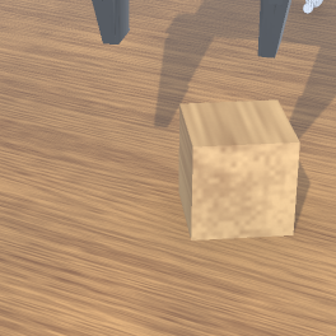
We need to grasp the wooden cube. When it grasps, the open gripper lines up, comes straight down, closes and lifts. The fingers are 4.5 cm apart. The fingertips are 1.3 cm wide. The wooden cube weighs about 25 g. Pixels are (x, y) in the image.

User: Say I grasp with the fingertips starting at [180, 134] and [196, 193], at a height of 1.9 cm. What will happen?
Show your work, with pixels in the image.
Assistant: Way in: clear.
The fingers overlap it by 1.5 cm from their tips.
Width at the pads: 3.4 cm
Once gripped, the pads press on it head-on.
Weight: about 25 g
Center of mass: [235, 168], 1.5 cm horizontally from the middle of where it's gripped
The pads can hold that.
Answer: It's held firmly, and lifts cleanly.
